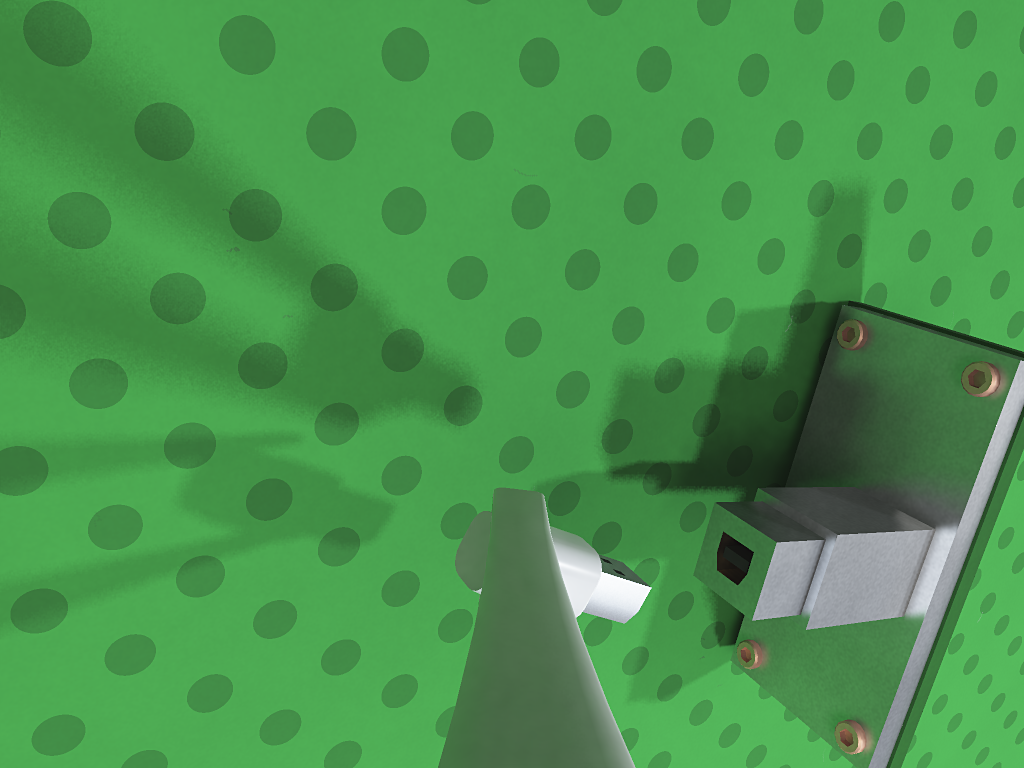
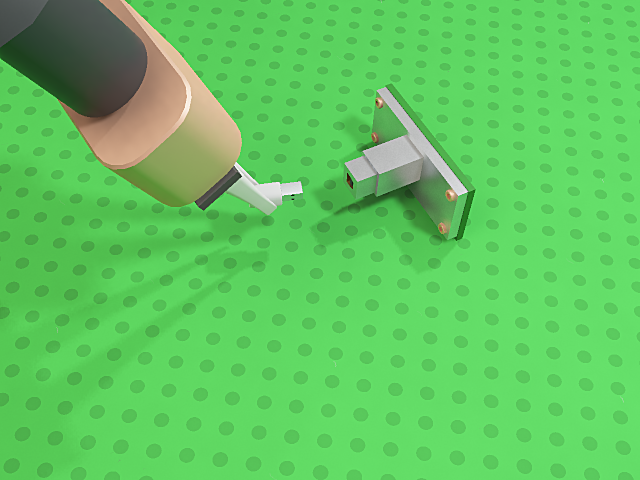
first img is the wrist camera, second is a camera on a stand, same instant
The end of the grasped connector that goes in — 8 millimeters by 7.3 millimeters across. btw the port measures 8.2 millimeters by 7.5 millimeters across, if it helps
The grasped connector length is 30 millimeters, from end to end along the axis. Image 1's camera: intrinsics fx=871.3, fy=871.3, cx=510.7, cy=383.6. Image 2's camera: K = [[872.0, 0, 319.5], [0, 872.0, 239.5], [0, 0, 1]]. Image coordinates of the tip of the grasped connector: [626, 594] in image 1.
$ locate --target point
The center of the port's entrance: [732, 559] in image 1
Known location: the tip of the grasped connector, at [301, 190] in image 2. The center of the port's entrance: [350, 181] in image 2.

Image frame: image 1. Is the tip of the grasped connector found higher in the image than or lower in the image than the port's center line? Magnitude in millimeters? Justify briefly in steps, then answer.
Tip at [626, 594], port at [732, 559]
Gap along the axis ≈ 31.3 mm
Pushed straight in, it lands at [764, 582]
Its miss has a component of 24.8 px down in the image
Scale that way ≈ 5.65 px/mm
Offset = 24.8 / 5.65 = 4.4 mm
Answer: Lower, 4.4 mm
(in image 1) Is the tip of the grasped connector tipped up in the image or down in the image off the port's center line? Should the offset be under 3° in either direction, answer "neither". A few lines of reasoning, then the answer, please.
Tip at [626, 594]
30 mm back along its center line: [480, 550]
If it were straight, that would be at [460, 609]
The difference has a component of 57.4 px up in the image
At about 7.26 px/mm, that's 57.4 / 7.26 = 7.9 mm
Its tail end leans asin(7.9 / 30) = 15° that way, so its tip points down in the image
Answer: Down
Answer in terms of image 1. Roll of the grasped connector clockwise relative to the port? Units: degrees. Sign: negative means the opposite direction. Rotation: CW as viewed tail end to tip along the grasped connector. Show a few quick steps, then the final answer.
Across its tip, its midline runs from [615, 614] to [637, 574]
Matched to the port, that would run from [616, 614] to [637, 574]
So it's rolled about 1° clockwise
Answer: 1
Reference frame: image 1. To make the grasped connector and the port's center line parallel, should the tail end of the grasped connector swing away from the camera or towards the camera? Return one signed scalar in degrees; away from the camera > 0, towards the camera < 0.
9
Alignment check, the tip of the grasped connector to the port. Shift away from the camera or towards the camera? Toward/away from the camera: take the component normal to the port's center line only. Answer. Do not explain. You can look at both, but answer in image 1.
Away
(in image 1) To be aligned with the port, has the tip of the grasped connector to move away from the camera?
Yes
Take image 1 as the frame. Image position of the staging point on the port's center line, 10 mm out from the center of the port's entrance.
[692, 562]
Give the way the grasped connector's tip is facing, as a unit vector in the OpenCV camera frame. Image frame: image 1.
[0.76, 0.34, 0.56]
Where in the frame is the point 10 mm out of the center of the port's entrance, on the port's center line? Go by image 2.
[334, 187]
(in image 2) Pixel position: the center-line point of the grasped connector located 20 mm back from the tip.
[266, 195]
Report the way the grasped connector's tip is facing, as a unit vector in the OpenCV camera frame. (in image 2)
[0.99, -0.13, 0.11]
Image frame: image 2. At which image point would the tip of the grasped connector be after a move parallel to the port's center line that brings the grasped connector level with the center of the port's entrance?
[350, 172]
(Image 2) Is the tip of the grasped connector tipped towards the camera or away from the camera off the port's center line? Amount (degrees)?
Towards, 11°
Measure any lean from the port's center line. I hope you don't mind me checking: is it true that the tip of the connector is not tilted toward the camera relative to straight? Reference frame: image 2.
No
